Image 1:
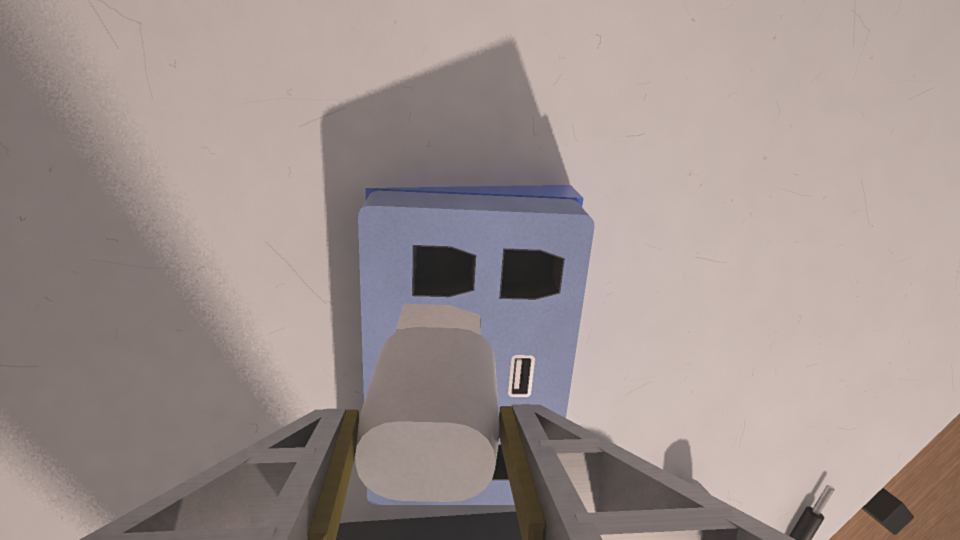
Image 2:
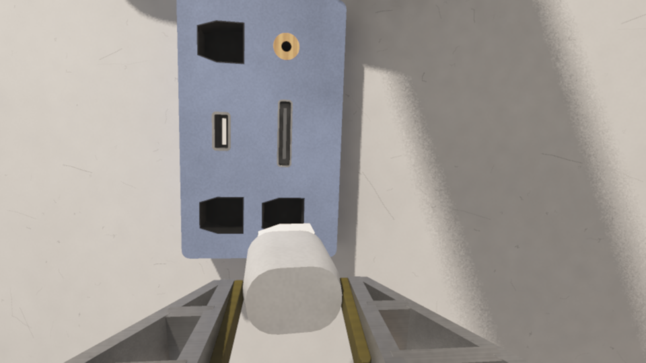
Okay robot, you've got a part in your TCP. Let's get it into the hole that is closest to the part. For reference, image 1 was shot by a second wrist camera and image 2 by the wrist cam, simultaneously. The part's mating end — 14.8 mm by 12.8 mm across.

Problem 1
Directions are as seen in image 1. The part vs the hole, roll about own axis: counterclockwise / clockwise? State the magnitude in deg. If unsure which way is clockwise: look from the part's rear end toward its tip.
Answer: 1° counterclockwise

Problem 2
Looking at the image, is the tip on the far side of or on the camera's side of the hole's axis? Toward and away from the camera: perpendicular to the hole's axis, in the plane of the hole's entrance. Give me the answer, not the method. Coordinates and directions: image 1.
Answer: Camera's side

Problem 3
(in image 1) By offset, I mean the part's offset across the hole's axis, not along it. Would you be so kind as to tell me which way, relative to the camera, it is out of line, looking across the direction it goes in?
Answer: Toward the camera
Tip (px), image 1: (441, 333)
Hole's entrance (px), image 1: (443, 272)
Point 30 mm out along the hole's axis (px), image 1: (442, 327)
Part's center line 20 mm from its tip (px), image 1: (434, 394)
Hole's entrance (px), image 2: (283, 215)
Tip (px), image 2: (284, 245)
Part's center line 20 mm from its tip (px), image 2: (289, 271)
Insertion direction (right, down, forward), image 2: [-0.13, -0.14, 0.98]
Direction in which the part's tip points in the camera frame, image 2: [-0.18, -0.14, 0.97]
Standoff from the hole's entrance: 34.3 mm
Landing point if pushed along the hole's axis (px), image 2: (283, 218)
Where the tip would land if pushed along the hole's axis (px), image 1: (443, 268)
